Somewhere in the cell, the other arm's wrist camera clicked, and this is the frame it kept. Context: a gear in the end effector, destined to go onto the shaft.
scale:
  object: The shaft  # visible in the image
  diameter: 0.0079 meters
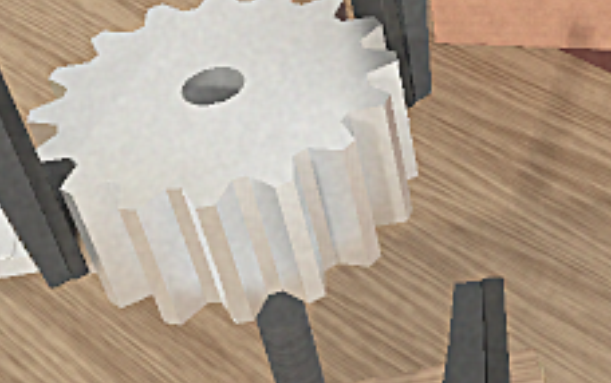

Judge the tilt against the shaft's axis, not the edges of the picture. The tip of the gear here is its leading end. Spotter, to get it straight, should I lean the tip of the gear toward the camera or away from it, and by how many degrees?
Away from the camera, 4°
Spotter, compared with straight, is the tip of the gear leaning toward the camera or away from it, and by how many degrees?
Toward the camera, 4°
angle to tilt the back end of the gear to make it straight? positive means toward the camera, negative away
+4°
